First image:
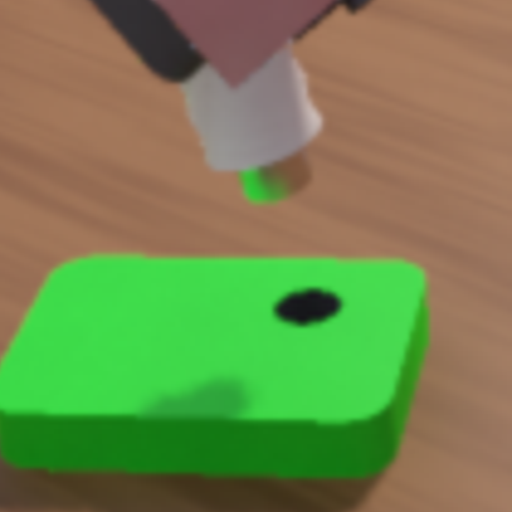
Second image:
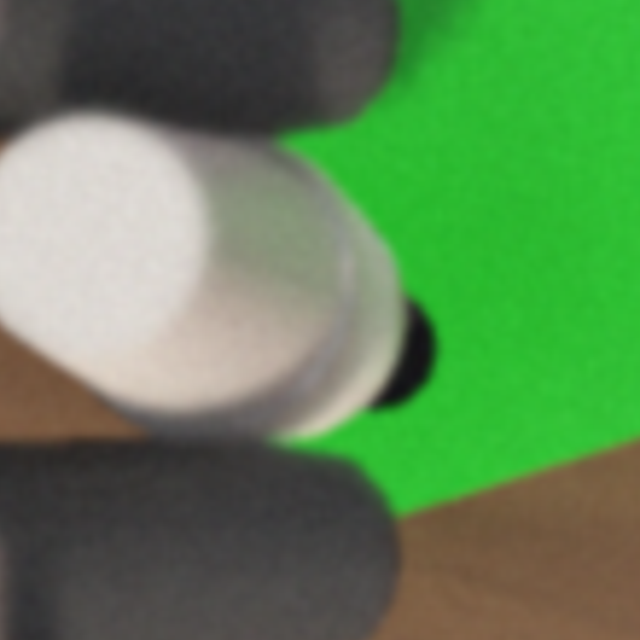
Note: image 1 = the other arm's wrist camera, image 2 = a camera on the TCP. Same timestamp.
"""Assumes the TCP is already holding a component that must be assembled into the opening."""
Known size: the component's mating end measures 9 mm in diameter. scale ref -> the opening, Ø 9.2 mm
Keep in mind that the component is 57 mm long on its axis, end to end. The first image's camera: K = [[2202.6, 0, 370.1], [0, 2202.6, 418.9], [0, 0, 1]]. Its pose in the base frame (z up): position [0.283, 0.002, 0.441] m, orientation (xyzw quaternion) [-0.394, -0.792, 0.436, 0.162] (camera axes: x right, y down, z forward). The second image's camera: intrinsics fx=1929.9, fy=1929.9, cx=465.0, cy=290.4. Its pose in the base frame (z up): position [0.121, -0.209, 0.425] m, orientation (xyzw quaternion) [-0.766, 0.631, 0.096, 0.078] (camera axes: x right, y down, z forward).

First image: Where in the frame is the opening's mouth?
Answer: (307, 306)
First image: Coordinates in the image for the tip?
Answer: (280, 185)
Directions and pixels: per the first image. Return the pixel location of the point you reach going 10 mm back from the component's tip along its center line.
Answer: (253, 115)
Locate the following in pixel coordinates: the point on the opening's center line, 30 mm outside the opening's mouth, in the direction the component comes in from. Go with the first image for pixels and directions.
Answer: (282, 99)
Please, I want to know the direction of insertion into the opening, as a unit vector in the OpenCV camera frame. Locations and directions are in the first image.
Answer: [0.09, 0.82, 0.57]
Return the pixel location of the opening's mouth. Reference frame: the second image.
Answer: (377, 348)
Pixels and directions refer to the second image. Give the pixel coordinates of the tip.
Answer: (291, 317)
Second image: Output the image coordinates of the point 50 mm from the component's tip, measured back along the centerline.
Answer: (130, 253)
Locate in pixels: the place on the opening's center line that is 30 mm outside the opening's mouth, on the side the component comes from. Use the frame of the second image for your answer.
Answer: (226, 364)
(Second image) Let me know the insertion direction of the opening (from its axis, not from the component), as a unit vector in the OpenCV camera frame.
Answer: [0.25, 0.00, 0.97]
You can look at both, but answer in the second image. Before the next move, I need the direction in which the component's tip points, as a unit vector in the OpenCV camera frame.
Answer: [0.03, 0.06, 1.00]
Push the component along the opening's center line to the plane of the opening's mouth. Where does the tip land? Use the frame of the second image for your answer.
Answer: (380, 313)
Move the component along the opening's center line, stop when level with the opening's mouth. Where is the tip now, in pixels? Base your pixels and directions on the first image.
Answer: (296, 316)
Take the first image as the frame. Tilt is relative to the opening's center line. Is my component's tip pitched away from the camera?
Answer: No.
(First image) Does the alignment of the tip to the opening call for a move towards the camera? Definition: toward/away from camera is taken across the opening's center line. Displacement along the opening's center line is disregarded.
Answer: no
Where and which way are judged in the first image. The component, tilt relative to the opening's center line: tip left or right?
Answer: right
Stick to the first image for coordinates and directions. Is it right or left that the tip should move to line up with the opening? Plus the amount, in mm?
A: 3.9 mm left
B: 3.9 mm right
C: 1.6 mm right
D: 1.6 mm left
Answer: C
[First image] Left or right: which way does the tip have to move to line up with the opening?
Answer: right
